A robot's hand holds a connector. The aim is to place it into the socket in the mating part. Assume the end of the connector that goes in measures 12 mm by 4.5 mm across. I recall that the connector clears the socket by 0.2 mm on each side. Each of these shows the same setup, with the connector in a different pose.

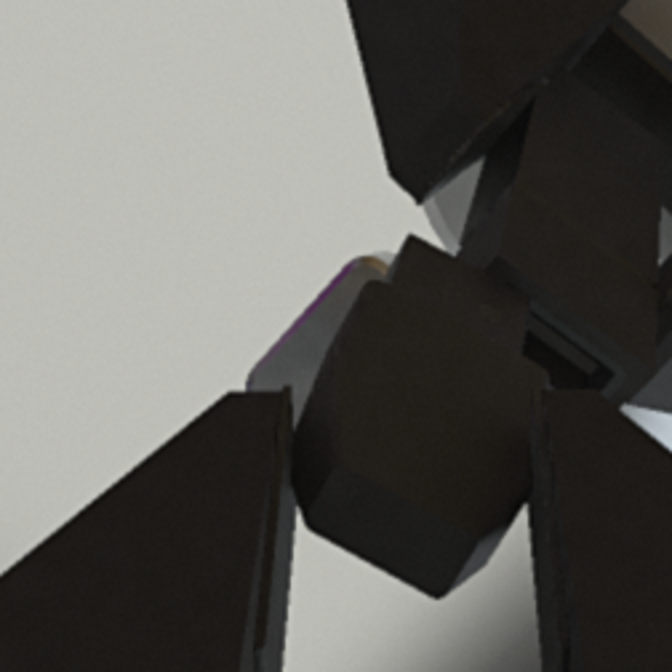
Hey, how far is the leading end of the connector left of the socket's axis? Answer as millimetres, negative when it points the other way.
8.3

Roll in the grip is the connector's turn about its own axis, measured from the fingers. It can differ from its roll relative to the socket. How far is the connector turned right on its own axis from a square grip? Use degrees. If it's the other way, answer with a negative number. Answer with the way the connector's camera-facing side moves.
26

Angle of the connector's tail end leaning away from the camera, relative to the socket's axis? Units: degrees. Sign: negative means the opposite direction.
0

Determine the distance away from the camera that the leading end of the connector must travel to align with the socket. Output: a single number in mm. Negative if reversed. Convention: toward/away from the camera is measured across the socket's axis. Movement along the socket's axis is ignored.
4.4

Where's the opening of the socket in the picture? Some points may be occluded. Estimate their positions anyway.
(543, 349)

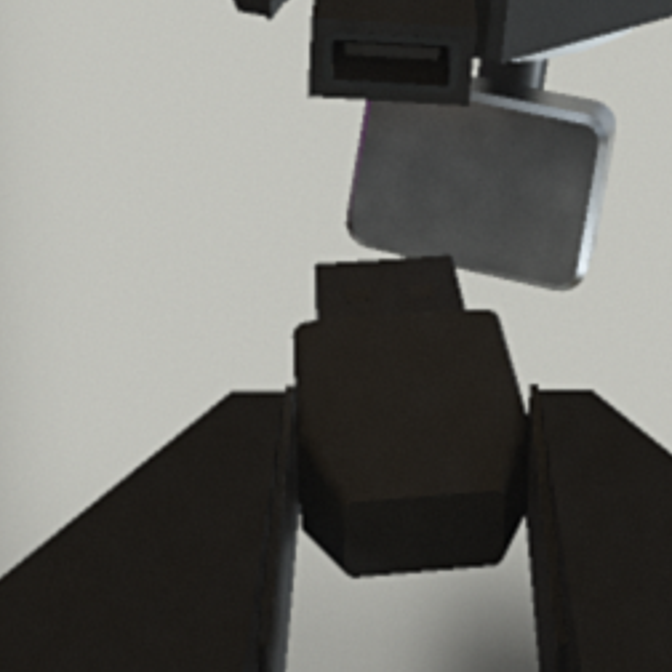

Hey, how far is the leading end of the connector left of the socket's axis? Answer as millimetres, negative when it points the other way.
0.2

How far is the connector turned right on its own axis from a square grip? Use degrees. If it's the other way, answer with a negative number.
0

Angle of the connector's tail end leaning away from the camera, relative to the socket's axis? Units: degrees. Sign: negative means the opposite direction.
-8

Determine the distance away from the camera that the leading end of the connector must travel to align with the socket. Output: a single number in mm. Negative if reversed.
-4.7

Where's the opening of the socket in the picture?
(391, 62)

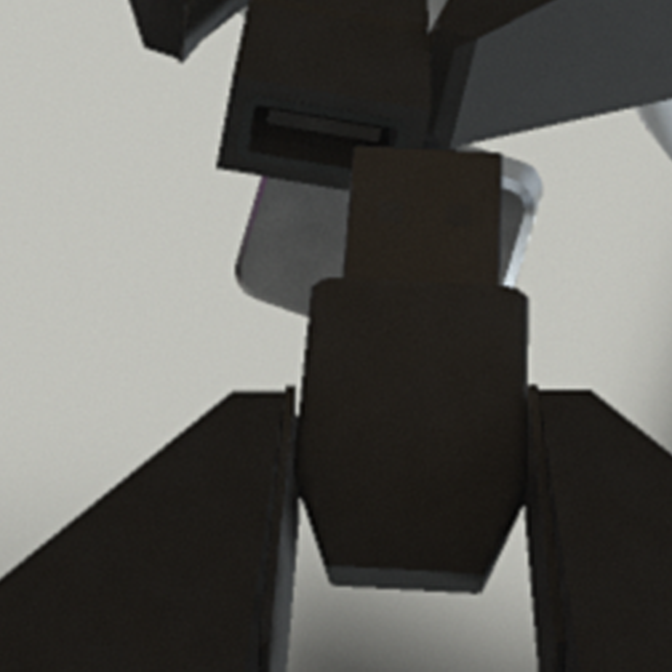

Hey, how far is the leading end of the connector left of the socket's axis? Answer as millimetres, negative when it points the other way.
-8.9

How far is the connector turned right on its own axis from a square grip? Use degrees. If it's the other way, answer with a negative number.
-1

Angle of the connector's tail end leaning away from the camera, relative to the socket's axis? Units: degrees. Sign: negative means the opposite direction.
29

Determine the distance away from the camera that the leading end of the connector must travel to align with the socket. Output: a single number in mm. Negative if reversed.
2.1

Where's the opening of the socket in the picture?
(322, 139)
